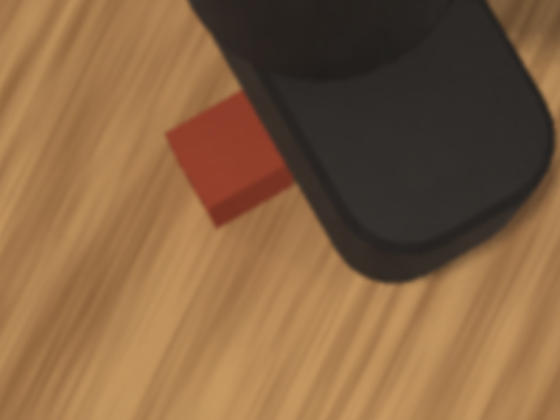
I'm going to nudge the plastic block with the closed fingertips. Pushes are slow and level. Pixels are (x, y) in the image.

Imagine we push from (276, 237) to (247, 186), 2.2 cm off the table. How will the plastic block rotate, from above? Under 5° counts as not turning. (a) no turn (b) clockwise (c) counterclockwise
a
